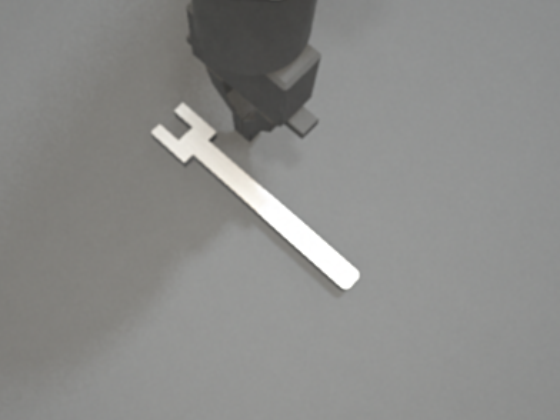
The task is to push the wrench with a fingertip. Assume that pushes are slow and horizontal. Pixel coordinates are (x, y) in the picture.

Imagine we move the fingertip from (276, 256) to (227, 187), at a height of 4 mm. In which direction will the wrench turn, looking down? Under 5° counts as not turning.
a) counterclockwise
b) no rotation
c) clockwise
b
